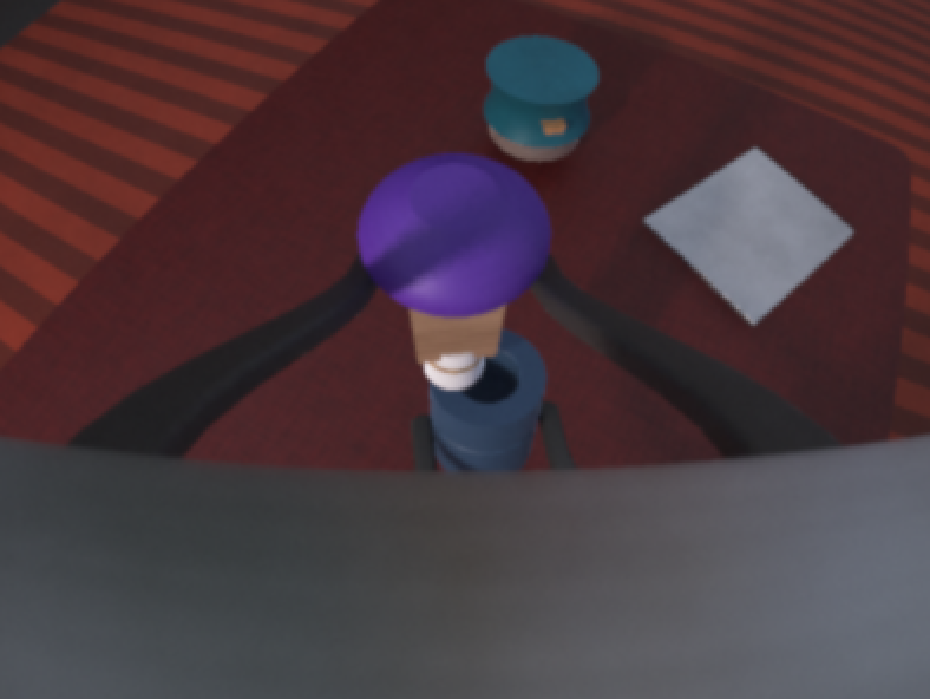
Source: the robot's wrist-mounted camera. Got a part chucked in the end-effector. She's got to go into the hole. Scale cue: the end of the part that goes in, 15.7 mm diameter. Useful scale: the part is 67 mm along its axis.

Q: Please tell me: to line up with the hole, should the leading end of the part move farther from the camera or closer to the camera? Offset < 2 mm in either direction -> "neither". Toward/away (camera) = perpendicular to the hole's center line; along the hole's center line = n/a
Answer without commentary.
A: Farther
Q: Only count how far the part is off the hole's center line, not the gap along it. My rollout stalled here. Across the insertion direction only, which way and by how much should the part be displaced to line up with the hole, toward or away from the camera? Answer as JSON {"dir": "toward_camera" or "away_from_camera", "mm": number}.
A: {"dir": "away_from_camera", "mm": 3.0}
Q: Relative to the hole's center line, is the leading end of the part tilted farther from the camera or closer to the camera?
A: Farther
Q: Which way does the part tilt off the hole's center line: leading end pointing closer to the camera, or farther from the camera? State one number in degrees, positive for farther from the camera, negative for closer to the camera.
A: 4
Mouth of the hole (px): (487, 374)
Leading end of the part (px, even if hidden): (453, 364)
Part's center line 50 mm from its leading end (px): (454, 250)
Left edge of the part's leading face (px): (425, 363)
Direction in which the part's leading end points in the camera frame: [0.00, 0.62, 0.79]
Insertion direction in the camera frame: [0.00, 0.68, 0.74]
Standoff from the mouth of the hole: 9.5 mm
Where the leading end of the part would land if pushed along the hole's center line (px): (453, 382)
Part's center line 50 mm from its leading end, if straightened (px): (453, 236)
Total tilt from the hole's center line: 4°
